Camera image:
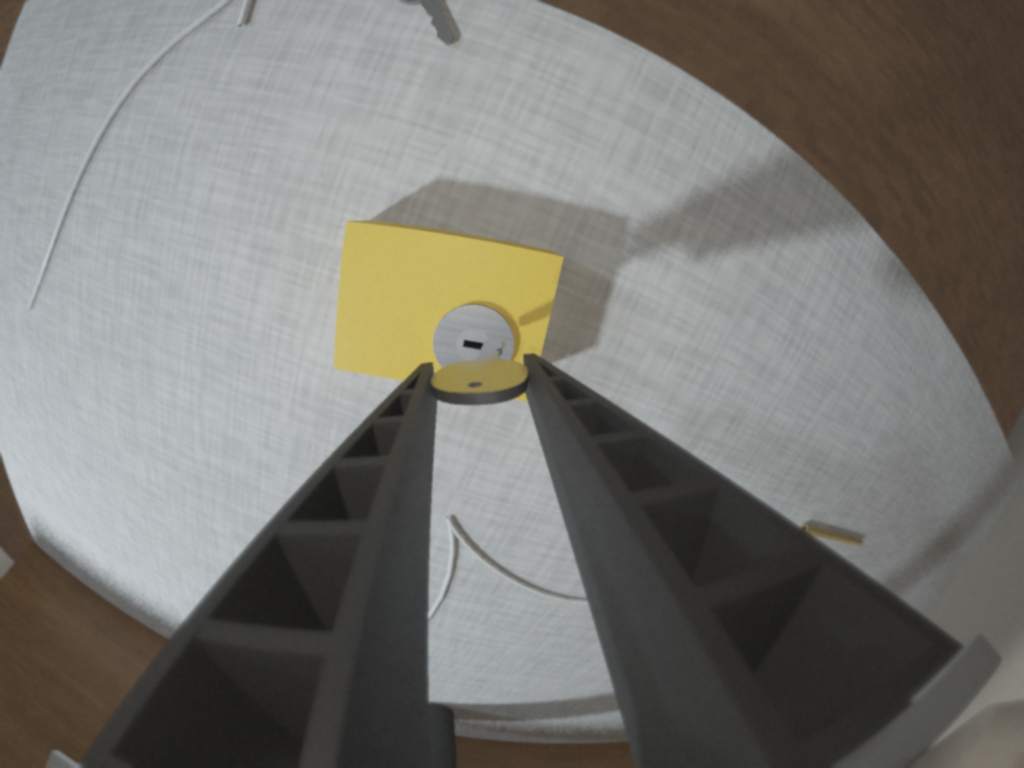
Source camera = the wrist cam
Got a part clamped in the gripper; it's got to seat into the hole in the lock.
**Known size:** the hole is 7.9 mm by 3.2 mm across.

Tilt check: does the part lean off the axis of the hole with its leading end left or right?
Right
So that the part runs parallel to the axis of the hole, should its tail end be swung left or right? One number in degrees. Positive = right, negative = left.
+7
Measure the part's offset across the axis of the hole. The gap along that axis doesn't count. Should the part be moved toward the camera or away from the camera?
away from the camera
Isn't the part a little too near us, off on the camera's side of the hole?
Yes
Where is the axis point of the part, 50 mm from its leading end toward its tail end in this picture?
[475, 391]
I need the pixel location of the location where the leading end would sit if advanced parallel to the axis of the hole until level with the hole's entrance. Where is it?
[497, 335]
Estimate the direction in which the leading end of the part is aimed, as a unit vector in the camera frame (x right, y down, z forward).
[0.08, -0.37, 0.93]
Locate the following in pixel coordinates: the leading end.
[497, 339]
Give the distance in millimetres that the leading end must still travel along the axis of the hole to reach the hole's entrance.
6.3 mm
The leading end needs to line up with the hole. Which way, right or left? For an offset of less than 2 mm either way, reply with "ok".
Left
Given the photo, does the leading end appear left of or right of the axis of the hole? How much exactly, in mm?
Right, 9.1 mm
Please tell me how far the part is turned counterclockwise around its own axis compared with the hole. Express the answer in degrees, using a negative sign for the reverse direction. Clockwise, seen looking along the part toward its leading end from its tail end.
+14
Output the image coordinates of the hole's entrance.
[473, 344]
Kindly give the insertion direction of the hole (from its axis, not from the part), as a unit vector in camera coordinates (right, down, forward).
[-0.05, -0.39, 0.92]
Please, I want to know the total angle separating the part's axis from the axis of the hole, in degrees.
7°
